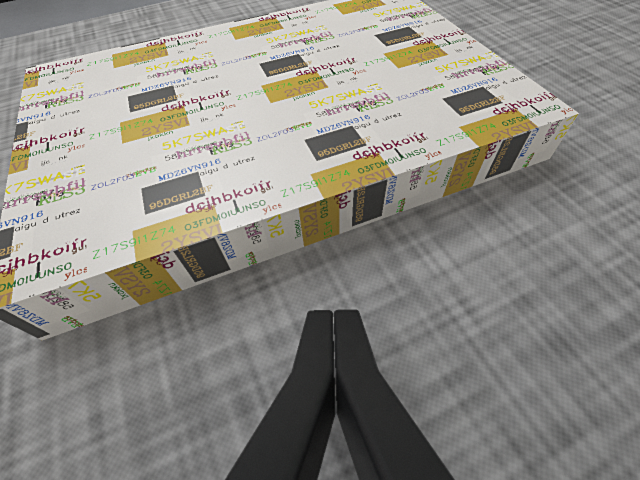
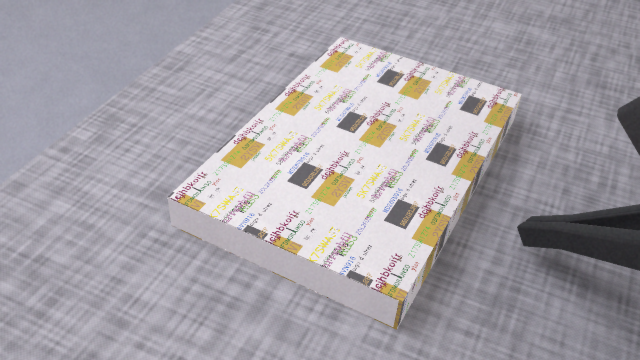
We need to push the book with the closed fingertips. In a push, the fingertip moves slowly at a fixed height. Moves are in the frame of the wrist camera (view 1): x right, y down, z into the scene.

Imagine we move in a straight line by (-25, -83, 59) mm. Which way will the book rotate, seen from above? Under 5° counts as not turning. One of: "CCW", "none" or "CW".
none

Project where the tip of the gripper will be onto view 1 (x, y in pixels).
(275, 117)

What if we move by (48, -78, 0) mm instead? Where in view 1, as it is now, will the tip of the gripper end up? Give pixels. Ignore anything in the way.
(497, 61)

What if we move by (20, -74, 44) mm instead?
(378, 124)

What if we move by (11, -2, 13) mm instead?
(366, 314)
